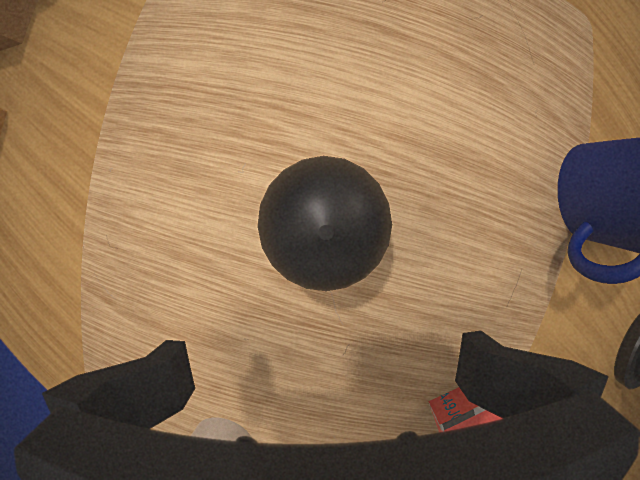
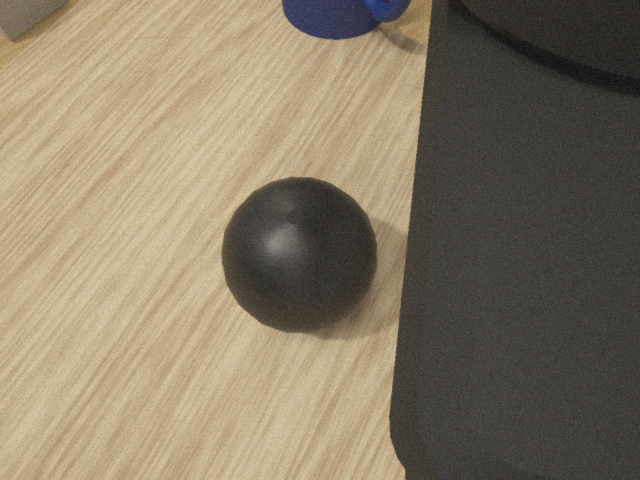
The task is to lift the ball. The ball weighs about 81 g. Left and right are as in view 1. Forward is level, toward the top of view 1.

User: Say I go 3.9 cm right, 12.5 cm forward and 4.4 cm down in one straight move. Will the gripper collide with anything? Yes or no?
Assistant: No
